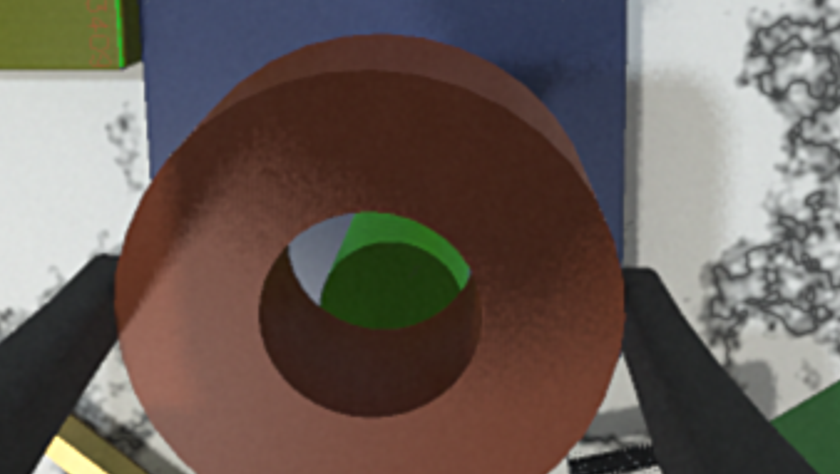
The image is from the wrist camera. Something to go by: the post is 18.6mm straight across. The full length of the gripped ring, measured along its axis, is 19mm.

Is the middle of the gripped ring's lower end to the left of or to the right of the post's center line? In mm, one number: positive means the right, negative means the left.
-3.3

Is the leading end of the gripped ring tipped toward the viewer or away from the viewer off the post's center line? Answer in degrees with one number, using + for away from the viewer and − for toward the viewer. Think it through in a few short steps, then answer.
If it were straight, the gripped ring would be seen about 21° from end-on
It's seen about 23° from end-on
Its back end leans 23 - 21 = 2° away from the viewer, so its leading end points toward the viewer
Answer: -2

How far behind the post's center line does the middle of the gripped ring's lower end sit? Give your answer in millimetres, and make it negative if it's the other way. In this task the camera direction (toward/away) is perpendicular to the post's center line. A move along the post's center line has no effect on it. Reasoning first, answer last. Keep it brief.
Leading end at (382, 243), post at (391, 311)
Gap along the axis ≈ 8.2 mm
Pushed straight on, it lands at (390, 220)
Its miss has a component of 87.5 px toward the viewer
Scale that way ≈ 7.54 px/mm
Offset = 87.5 / 7.54 = 11.6 mm
Answer: -11.6

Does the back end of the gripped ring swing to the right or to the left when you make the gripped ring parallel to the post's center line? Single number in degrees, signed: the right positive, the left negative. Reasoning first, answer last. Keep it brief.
Leading end at (382, 243)
10 mm back along its center line: (376, 280)
If it were straight, that would be at (372, 275)
The difference has a component of 5.5 px to the right
At about 9.42 px/mm, that's 5.5 / 9.42 = 0.6 mm
Its back end leans asin(0.6 / 10) = 3° that way, so its leading end points to the left
Answer: -3
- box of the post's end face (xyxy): [319, 242, 464, 379]
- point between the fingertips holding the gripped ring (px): (376, 289)
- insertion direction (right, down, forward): [0.04, -0.17, 0.99]
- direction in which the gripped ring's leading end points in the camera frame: [-0.01, -0.21, 0.98]
